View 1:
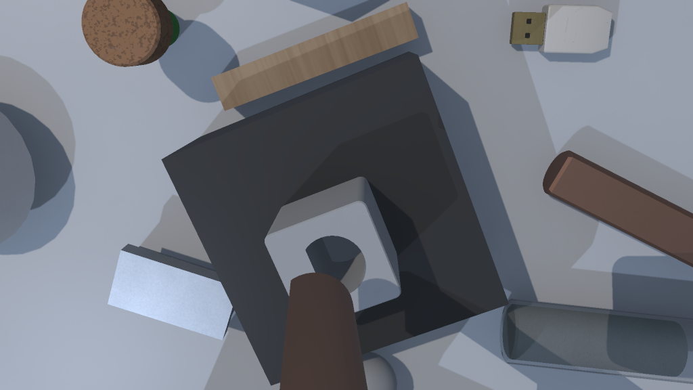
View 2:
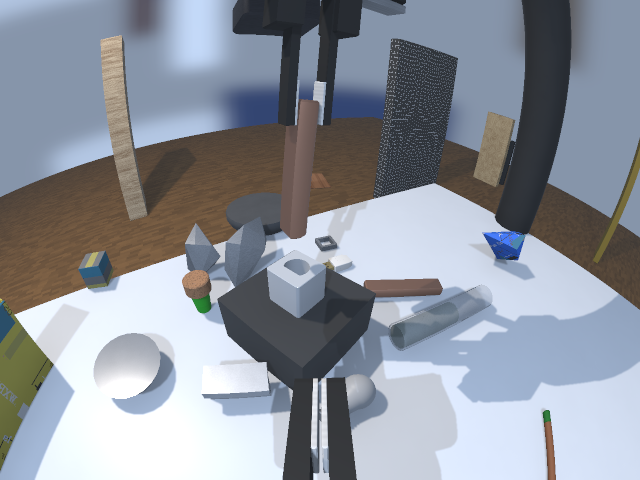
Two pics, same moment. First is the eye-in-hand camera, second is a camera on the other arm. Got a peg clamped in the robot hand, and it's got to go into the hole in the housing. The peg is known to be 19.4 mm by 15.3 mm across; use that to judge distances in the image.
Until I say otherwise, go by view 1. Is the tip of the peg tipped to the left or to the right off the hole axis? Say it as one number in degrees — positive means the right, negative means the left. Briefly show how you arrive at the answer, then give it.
Tip at (314, 307)
30 mm back along its center line: (315, 366)
If it were straight, that would be at (300, 372)
The difference has a component of 12.7 px to the right
At about 4.95 px/mm, that's 12.7 / 4.95 = 2.6 mm
Its rear end leans asin(2.6 / 30) = 5° that way, so its tip points to the left
Answer: -5
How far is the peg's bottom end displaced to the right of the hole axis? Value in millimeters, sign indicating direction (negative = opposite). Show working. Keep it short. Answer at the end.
Tip at (314, 307), hole at (333, 266)
Gap along the axis ≈ 30.0 mm
Pushed straight in, it lands at (323, 263)
Its miss has a component of 9.9 px to the left
Scale that way ≈ 3.34 px/mm
Offset = 9.9 / 3.34 = 3.0 mm
Answer: -3.0
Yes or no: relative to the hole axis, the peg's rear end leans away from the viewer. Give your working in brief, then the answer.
If it were straight, the peg would be seen about 26° from end-on
It's seen about 23° from end-on
Its rear end leans 26 - 23 = 3° toward the viewer, so its tip points away from the viewer
Answer: no
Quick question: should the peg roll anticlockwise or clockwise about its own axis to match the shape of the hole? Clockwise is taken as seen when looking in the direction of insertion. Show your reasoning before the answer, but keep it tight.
Across its tip, its midline runs from (288, 308) to (340, 306)
Matched to the hole, that would run from (290, 317) to (338, 298)
So it's rolled about 20° clockwise
Answer: anticlockwise
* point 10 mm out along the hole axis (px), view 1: (331, 280)
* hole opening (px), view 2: (296, 267)
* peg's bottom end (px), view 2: (292, 233)
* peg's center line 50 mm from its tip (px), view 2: (297, 160)
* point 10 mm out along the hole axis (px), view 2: (296, 256)
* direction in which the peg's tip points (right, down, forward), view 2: [-0.11, 0.87, 0.49]
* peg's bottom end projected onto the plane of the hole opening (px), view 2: (292, 267)
